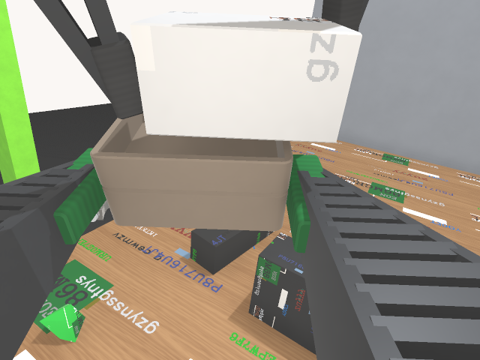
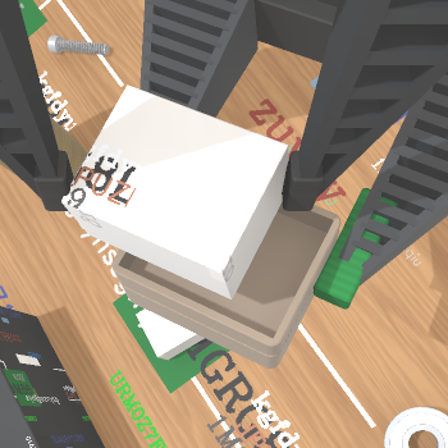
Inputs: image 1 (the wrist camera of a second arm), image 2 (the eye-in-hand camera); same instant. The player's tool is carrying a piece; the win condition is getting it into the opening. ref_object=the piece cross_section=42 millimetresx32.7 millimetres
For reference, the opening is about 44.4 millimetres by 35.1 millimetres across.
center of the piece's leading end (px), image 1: [242, 113]
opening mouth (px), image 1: [201, 120]
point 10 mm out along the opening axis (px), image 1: [198, 85]
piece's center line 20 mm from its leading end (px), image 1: [246, 29]
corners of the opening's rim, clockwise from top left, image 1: [141, 94], [275, 97], [285, 157], [97, 151]
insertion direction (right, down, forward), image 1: [-0.02, 0.78, 0.62]
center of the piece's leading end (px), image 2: [187, 211]
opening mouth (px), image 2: [225, 242]
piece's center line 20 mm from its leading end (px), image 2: [173, 177]
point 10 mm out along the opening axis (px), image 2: [222, 225]
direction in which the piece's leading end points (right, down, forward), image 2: [0.18, 0.25, 0.95]
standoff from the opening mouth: 0.004 m
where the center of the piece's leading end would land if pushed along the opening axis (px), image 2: [189, 218]
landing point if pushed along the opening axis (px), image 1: [242, 125]
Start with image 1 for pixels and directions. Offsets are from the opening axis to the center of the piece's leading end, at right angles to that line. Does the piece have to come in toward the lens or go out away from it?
out
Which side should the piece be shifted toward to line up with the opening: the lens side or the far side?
the far side
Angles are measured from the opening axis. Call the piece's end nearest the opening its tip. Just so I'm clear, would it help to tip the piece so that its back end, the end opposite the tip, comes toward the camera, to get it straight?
Yes
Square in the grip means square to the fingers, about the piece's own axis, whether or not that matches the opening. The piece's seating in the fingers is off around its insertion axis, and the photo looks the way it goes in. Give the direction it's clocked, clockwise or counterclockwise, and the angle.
clockwise, 27.8°
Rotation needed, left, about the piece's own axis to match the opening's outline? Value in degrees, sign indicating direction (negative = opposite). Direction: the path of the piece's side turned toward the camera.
0.2
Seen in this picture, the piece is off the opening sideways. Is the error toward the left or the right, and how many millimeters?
Toward the right, 11 mm
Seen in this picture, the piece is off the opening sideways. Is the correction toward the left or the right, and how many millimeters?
Toward the left, 11 mm
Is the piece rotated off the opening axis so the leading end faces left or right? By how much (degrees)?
left, 1.5°
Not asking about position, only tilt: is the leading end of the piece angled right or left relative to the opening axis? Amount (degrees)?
left, 1.5°
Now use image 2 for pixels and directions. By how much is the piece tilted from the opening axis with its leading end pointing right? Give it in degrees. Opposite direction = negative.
3.9
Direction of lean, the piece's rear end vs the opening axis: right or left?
left
